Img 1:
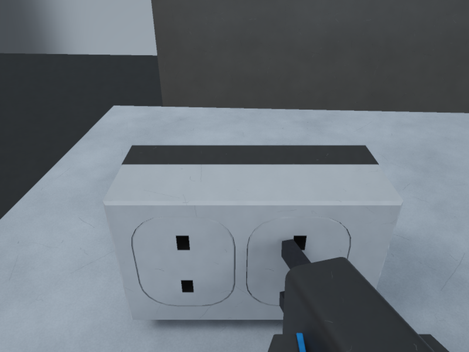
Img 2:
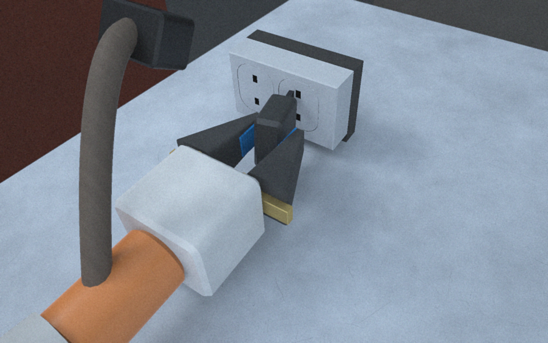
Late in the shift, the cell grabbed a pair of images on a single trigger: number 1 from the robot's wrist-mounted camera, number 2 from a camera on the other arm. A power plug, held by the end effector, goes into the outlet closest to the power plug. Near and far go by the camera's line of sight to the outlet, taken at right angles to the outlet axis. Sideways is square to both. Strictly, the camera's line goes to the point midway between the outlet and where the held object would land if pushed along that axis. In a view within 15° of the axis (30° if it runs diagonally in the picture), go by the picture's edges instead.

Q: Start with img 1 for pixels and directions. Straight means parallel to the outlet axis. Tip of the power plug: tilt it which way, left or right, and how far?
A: 17° to the right
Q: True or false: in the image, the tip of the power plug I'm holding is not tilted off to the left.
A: False
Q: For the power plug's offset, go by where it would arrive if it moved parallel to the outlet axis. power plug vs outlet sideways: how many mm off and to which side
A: 4 mm, left
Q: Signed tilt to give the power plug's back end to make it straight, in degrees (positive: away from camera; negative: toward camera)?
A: +5°
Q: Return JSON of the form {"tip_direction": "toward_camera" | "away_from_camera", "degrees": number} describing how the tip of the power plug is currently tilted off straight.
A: {"tip_direction": "away_from_camera", "degrees": 5}
